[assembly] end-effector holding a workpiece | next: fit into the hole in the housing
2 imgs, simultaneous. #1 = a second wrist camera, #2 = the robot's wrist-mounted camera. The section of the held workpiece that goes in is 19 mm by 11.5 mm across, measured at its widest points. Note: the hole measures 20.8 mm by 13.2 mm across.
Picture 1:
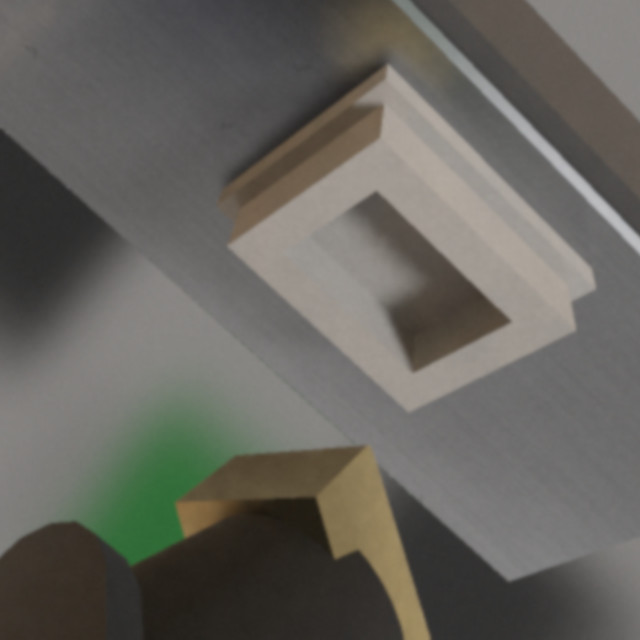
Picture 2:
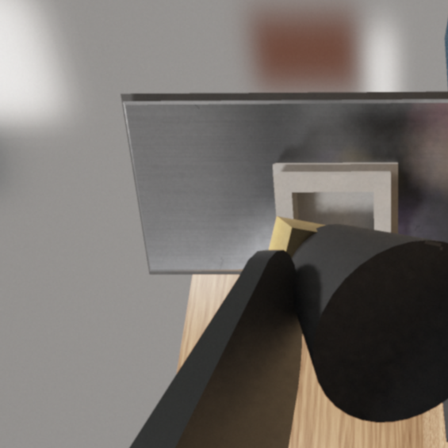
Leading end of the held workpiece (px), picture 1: (342, 574)
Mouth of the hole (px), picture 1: (395, 286)
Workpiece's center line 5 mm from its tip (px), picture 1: (311, 611)
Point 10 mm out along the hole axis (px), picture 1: (391, 354)
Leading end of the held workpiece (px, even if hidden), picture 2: (321, 257)
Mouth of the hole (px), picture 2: (333, 217)
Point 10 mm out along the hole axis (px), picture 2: (328, 227)
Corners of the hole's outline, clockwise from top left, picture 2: (291, 192), (373, 191), (374, 241), (294, 242)
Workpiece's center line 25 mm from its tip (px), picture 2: (396, 317)
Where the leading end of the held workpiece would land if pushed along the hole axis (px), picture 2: (342, 213)
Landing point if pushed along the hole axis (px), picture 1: (373, 276)

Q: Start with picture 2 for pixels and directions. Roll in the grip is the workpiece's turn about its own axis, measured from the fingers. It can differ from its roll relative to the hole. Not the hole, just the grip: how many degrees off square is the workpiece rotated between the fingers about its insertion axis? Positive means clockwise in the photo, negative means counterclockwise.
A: 18°

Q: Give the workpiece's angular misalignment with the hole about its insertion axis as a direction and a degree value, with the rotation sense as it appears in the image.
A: clockwise 18 deg

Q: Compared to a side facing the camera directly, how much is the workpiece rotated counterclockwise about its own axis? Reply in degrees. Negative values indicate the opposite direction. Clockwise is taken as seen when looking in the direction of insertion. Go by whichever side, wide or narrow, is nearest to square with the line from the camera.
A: 28

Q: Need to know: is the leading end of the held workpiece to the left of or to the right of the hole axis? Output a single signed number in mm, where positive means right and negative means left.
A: 2.4

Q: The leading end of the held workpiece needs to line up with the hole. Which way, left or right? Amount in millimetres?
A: Left, 2.4 mm

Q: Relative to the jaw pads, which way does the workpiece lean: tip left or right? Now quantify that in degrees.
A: Left, 29°

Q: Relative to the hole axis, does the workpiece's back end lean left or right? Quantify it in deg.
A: Right, 29°

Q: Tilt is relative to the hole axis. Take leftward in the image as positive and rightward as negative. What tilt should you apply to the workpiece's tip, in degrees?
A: -29°

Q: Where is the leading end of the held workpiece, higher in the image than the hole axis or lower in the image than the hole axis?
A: Higher

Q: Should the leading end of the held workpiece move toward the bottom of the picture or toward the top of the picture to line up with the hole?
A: Down

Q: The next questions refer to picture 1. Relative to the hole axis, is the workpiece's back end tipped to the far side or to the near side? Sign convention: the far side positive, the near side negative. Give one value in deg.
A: -22

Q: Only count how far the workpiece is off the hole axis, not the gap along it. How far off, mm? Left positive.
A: 2.4 mm

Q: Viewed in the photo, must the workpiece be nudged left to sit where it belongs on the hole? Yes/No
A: No
